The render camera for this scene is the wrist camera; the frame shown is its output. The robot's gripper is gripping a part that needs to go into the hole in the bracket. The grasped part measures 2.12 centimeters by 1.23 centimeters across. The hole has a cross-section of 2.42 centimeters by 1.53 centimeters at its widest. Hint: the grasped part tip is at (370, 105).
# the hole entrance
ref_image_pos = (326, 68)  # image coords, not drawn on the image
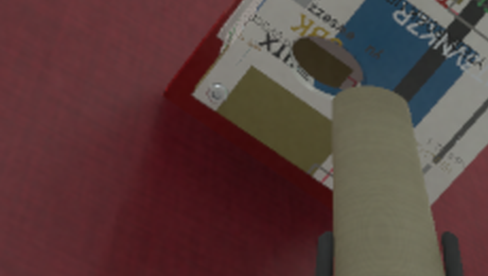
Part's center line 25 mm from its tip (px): (374, 143)
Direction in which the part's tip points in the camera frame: [-0.04, -0.29, 0.96]
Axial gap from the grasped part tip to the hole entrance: 20.2 mm
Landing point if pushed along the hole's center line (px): (371, 75)
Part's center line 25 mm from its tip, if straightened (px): (368, 149)
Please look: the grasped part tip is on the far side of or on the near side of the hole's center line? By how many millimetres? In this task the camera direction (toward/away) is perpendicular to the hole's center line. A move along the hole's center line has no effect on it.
1.2 mm to the far side
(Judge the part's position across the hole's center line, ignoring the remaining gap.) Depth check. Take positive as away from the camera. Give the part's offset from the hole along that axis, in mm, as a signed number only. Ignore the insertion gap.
+1.2
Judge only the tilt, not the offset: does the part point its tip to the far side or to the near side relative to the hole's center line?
Far side
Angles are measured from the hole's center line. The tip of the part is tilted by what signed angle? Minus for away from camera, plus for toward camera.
-4°
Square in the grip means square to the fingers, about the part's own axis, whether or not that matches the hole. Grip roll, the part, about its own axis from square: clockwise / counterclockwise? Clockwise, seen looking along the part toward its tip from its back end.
Clockwise
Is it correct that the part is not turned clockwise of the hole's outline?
Yes
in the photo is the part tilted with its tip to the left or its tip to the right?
left
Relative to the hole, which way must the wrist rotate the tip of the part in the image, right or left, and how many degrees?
Right, 3 degrees
